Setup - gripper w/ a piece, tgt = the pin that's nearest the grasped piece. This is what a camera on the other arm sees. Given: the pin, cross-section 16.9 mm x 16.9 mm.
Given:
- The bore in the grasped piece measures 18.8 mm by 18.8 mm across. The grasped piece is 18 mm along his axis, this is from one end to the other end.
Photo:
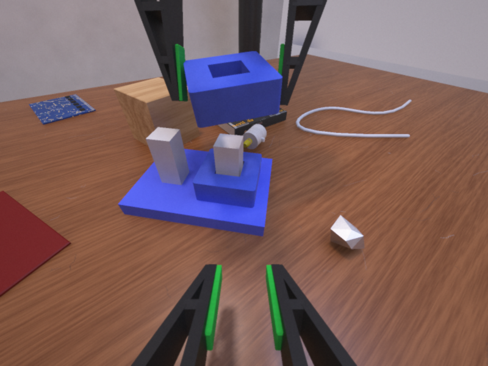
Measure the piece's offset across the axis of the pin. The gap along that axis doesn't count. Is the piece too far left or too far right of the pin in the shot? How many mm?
Right, 2 mm
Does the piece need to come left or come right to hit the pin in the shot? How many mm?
Left, 2 mm
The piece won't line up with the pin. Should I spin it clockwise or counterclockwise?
Spin it 25° clockwise.
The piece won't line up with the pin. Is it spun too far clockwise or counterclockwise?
It's spun 25° too far counterclockwise.
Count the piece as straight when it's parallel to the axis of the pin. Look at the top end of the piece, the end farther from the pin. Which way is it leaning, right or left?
Left
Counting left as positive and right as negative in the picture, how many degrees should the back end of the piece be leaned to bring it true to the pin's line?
-4°
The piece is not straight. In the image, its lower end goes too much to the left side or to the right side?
right
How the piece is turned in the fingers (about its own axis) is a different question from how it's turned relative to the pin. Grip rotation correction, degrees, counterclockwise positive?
-25°
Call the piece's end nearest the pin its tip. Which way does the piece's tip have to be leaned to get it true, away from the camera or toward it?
Toward
